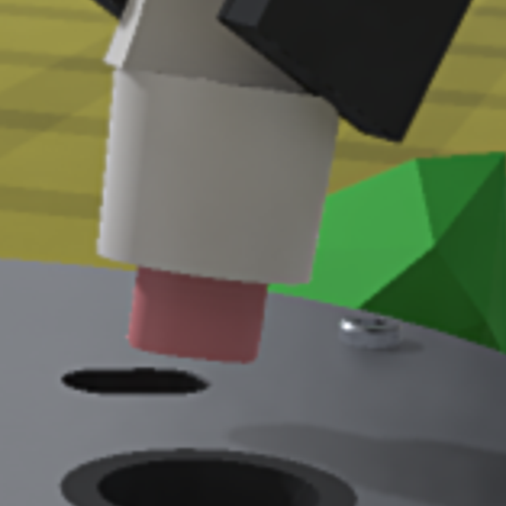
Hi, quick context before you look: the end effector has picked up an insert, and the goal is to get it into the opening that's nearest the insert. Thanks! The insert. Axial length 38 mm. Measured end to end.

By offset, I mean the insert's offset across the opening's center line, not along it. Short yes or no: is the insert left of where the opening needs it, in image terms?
No
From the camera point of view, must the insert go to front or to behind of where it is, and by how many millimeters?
To behind, 8.7 mm
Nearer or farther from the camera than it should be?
nearer
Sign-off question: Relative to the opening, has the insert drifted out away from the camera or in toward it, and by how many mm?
In toward the camera, 8.7 mm
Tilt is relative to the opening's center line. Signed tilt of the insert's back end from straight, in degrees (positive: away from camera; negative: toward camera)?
+7°
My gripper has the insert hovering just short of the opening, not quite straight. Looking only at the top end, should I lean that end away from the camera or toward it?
Toward the camera.
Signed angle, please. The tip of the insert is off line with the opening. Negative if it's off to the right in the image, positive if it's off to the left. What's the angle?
5°
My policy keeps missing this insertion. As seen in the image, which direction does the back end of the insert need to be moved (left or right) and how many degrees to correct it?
Left, 5 degrees
